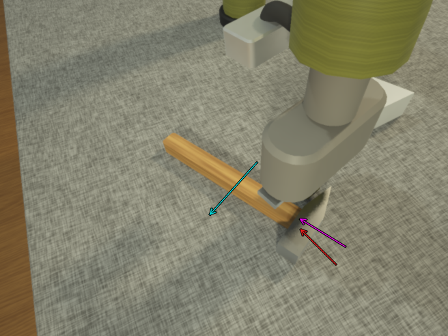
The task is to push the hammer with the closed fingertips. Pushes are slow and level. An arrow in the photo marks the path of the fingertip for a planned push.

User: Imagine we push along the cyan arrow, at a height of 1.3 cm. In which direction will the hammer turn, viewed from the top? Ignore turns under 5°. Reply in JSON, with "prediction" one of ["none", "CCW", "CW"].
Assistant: {"prediction": "CCW"}
